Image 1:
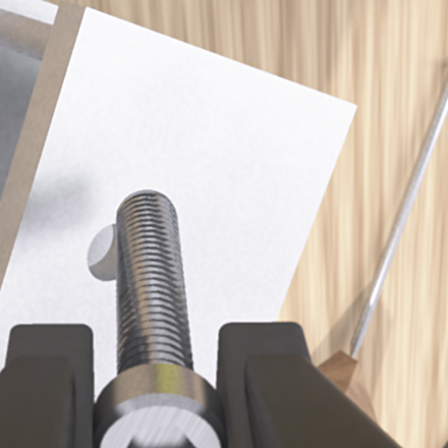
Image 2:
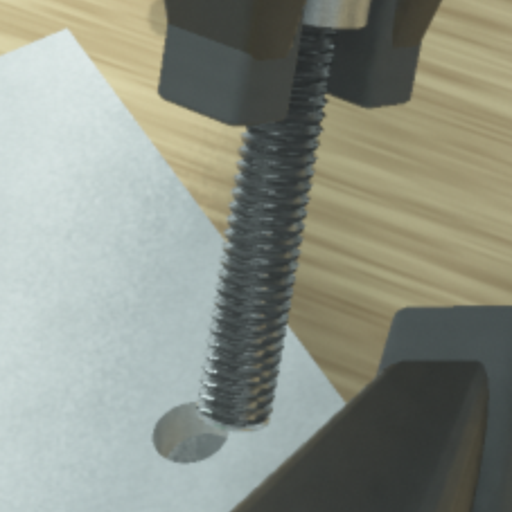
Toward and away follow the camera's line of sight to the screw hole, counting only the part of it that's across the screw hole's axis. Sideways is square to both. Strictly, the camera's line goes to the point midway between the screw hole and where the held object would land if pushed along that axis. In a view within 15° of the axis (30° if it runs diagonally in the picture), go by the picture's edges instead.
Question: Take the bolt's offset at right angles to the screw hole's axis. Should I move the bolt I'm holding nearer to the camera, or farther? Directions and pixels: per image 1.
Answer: I should move it farther.
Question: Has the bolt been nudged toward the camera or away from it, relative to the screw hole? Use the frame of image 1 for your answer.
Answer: Toward it
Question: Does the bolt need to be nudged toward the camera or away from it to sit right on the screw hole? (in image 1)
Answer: Away from it
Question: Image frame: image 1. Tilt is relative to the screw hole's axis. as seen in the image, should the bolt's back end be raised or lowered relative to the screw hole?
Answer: it should be raised.
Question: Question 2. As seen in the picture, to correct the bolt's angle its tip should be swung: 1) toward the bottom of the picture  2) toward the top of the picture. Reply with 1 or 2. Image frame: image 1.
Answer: 1
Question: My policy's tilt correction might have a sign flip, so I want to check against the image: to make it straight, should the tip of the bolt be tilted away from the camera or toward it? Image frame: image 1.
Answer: The tip should be tilted toward the camera.
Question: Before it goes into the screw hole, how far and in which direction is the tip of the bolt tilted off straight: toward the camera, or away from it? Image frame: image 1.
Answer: 27° away from the camera
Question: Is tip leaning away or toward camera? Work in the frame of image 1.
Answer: away
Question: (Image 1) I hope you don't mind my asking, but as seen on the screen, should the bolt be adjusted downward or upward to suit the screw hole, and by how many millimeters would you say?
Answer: Downward, 6.3 mm
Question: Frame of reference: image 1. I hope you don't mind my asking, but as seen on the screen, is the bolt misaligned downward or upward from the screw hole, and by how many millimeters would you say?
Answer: Upward, 6.3 mm
